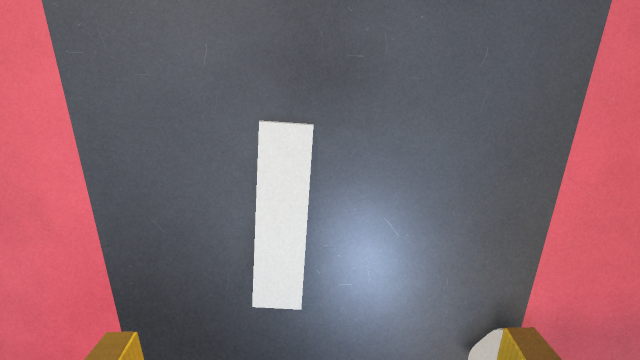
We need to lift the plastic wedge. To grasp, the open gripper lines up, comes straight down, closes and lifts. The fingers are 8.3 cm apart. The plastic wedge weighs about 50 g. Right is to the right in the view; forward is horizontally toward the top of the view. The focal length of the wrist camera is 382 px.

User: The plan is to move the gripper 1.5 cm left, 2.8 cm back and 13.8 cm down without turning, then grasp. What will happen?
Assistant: The fingers miss it, and close on air.

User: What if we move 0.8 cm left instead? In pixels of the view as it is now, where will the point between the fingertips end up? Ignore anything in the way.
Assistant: (285, 358)
